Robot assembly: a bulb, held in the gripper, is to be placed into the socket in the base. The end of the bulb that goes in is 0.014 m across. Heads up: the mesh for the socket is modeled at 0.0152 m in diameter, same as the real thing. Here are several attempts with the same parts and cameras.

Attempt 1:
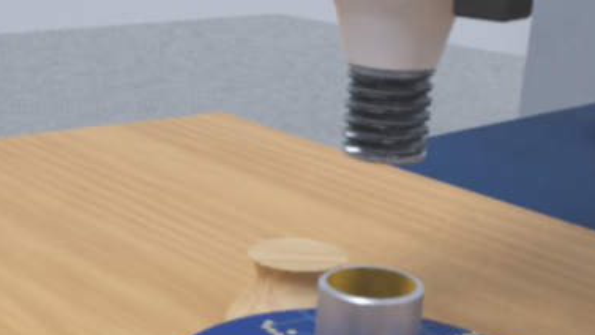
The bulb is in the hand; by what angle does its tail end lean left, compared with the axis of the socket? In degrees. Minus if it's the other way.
0

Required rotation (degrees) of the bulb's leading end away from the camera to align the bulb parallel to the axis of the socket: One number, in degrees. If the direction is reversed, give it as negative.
0
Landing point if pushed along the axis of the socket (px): (371, 282)
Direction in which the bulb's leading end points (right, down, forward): [-0.05, 0.90, 0.44]
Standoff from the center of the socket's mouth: 21.4 mm

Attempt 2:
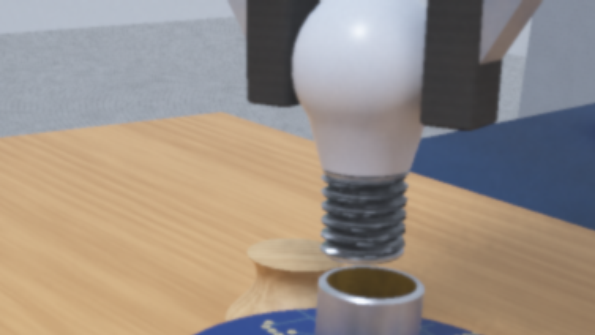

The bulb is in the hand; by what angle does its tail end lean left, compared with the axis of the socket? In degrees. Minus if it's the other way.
3

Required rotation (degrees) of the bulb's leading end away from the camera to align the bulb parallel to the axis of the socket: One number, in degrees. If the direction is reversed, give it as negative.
2
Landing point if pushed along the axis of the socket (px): (359, 287)
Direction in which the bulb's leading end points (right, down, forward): [-0.01, 0.91, 0.41]
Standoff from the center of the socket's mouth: 5.9 mm

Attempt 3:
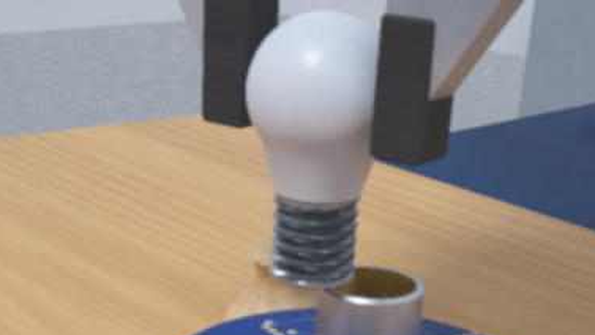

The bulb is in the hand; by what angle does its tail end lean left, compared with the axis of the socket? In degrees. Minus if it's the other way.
0

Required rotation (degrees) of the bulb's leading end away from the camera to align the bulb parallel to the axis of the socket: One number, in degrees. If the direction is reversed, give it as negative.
0
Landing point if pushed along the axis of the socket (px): (310, 286)
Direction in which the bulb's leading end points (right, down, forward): [-0.05, 0.90, 0.44]
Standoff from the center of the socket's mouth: 2.0 mm

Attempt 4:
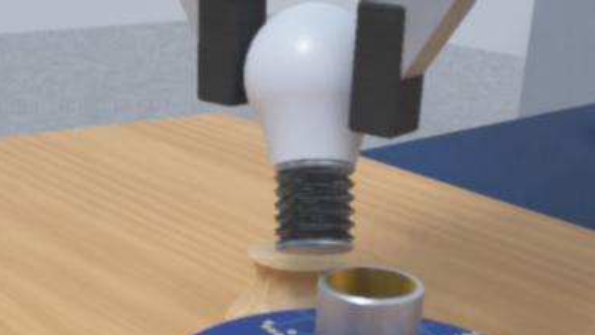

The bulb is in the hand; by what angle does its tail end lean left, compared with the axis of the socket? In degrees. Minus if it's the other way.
5

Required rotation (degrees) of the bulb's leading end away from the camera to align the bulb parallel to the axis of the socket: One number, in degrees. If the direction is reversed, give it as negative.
25
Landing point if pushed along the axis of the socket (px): (313, 271)
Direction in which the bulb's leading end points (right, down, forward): [0.01, 1.00, 0.02]
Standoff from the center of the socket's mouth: 3.7 mm

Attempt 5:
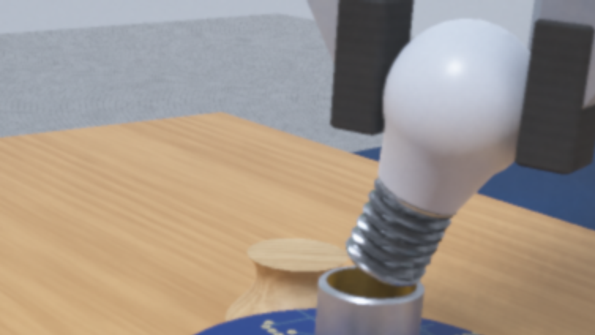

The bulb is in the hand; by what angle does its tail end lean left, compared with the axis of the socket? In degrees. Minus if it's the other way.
-19

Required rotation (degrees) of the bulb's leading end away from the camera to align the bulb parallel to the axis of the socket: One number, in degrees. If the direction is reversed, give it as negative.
-8
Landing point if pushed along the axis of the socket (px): (380, 287)
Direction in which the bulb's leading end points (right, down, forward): [-0.35, 0.75, 0.56]
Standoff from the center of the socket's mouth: 4.1 mm

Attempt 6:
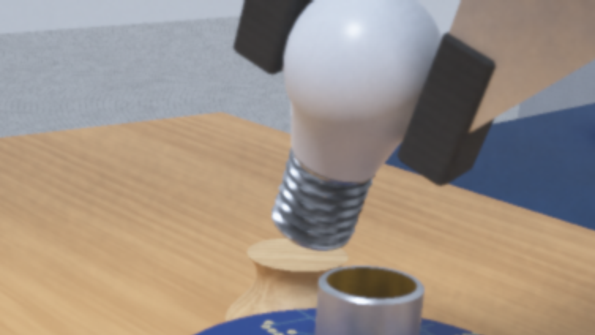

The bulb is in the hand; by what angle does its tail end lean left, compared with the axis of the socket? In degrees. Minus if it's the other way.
-13

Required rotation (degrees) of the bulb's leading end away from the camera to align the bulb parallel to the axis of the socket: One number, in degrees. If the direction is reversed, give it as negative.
-19
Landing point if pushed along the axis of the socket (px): (308, 278)
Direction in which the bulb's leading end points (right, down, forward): [-0.24, 0.67, 0.70]
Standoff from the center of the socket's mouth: 9.1 mm

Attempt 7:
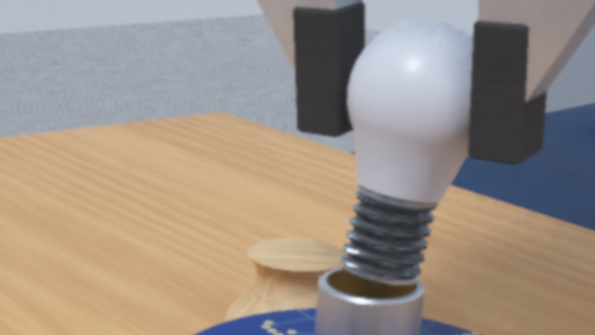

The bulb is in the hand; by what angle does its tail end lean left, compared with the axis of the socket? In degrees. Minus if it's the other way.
-8

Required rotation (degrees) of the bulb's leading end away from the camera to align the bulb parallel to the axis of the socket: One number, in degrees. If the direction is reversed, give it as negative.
6
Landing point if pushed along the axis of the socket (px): (377, 280)
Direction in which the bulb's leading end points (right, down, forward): [-0.20, 0.91, 0.36]
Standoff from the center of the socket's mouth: 1.3 mm

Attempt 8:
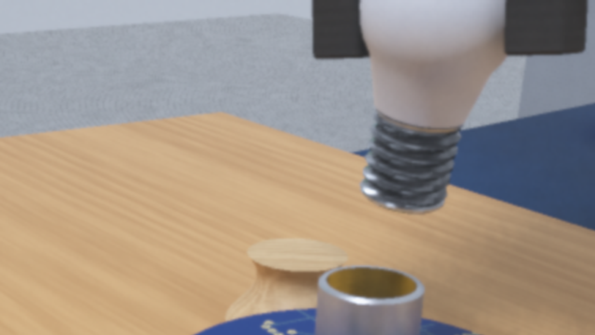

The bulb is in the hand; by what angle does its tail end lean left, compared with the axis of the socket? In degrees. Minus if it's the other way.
-6

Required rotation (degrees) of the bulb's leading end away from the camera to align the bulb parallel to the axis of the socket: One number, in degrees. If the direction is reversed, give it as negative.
-7
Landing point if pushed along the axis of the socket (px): (392, 288)
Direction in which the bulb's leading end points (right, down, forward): [-0.13, 0.82, 0.56]
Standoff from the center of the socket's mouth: 15.4 mm
